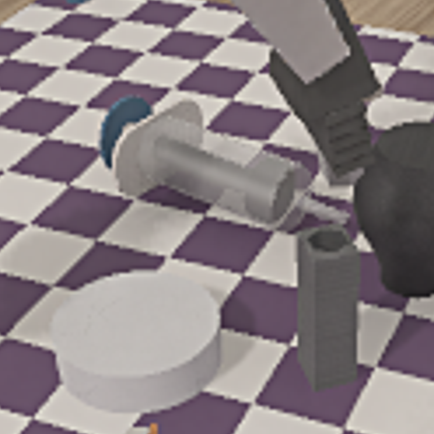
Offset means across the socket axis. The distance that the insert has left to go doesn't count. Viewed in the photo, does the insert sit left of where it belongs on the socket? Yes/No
No
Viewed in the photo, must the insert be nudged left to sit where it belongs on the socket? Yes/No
Yes
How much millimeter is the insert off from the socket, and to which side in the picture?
3.5 mm to the right
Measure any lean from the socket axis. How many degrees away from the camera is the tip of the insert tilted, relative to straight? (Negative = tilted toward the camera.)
11°
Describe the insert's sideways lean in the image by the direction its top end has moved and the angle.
Left, 10°
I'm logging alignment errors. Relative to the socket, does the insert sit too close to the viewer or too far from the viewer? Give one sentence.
It sits too far from the viewer.
